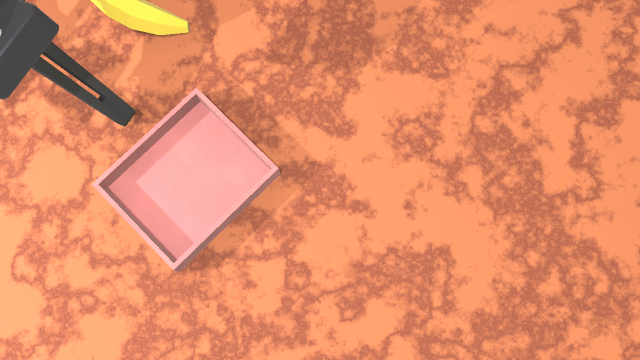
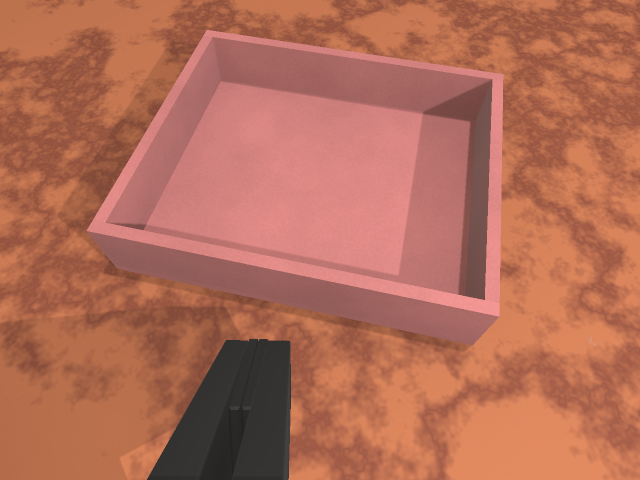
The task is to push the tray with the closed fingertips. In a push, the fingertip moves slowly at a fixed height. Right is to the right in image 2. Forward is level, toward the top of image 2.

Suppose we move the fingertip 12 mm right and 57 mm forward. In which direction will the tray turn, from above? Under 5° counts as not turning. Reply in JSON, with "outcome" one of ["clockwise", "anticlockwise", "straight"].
{"outcome": "straight"}

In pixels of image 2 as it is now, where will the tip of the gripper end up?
(308, 199)

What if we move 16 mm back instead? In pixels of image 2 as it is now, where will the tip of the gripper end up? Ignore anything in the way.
(255, 428)
